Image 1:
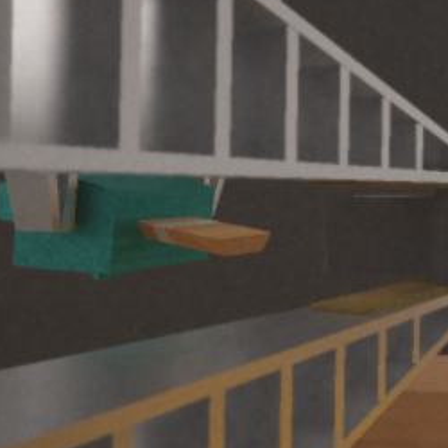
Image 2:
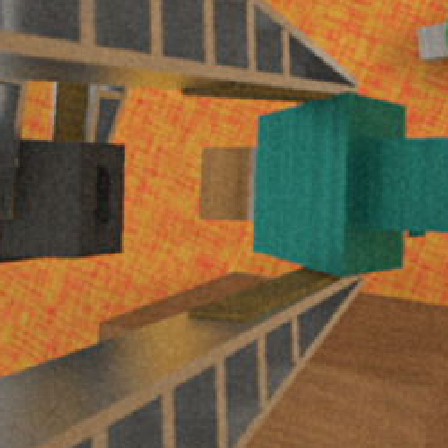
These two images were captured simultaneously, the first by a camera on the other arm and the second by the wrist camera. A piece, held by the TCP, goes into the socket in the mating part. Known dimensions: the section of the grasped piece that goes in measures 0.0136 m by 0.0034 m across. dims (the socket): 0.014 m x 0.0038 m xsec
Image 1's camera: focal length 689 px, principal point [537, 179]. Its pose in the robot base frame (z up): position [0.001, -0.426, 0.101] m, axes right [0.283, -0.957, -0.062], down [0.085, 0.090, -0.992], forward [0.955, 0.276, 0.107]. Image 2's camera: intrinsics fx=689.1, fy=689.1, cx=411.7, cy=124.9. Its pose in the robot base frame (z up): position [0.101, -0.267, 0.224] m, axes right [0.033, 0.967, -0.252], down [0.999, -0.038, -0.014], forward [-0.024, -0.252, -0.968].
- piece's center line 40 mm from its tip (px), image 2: [386, 184]
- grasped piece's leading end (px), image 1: [246, 244]
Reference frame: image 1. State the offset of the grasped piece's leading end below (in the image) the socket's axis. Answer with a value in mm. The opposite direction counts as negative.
3.5
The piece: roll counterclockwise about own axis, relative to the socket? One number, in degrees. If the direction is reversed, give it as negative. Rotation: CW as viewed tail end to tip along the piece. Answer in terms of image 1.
-2
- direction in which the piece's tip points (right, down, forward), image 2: [-0.88, 0.04, 0.47]
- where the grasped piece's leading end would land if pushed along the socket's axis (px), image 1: [351, 249]
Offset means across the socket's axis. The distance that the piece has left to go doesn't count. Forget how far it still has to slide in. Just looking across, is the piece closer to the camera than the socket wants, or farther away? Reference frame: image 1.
closer
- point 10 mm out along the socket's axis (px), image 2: [143, 198]
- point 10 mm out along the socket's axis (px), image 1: [312, 227]
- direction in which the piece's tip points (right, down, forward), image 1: [0.94, 0.15, -0.30]
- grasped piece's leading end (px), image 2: [206, 183]
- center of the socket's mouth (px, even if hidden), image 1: [360, 229]
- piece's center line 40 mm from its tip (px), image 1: [83, 209]
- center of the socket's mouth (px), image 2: [103, 199]
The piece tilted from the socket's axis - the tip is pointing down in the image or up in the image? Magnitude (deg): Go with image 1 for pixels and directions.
down, 8°
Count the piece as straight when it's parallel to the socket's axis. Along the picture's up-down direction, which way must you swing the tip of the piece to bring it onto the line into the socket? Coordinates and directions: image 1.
Upward
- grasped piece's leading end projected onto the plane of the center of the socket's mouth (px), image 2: [116, 184]
